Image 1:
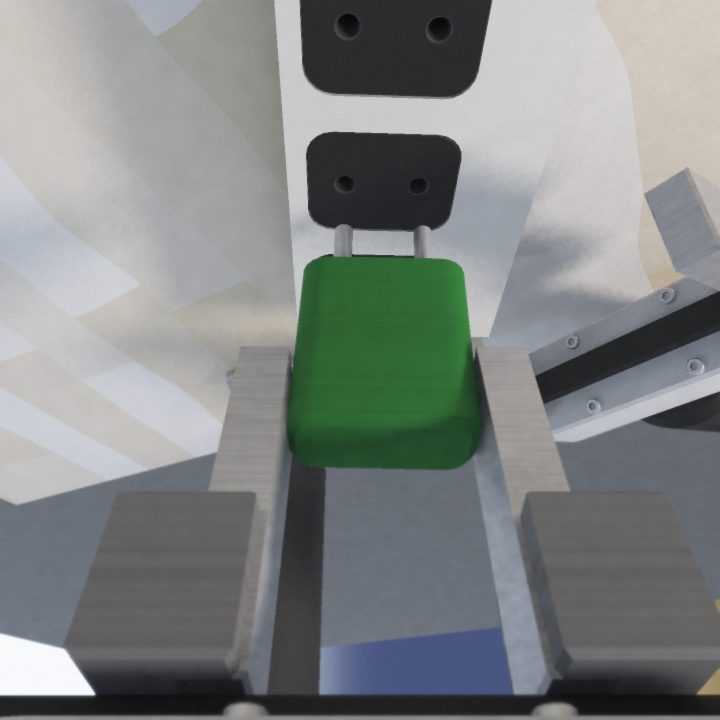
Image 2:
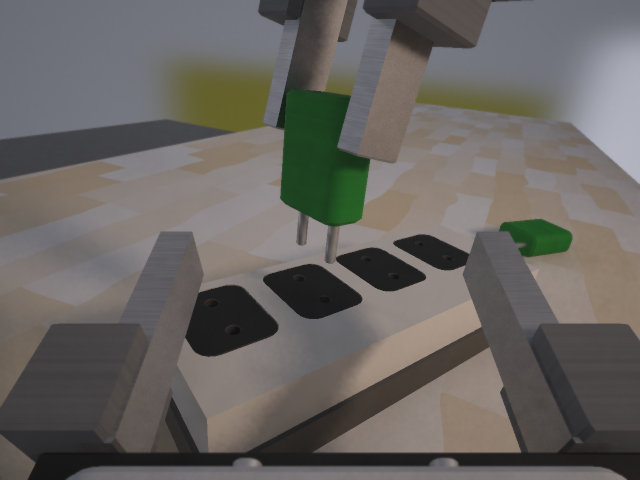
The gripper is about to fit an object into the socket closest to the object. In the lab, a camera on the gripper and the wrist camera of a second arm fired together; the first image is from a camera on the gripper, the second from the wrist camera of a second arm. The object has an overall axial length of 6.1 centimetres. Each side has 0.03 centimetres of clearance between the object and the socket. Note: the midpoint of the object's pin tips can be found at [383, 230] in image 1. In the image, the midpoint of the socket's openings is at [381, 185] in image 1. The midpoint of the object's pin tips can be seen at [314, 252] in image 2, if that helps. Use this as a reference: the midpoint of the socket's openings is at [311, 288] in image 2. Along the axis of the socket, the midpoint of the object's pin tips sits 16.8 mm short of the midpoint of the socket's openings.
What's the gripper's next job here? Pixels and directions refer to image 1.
It's lined up and straight, so guide it straight in.
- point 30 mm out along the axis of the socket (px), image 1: [384, 269]
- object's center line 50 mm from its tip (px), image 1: [382, 400]
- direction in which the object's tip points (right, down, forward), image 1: [0.02, -0.79, 0.61]
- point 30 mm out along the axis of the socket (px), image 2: [317, 222]
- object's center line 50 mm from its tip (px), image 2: [327, 125]
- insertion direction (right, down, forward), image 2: [-0.09, 0.91, 0.41]
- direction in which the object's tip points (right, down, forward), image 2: [-0.10, 0.92, 0.38]
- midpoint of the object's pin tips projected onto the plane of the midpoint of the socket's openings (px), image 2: [311, 288]
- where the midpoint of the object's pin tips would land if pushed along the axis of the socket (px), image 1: [381, 185]
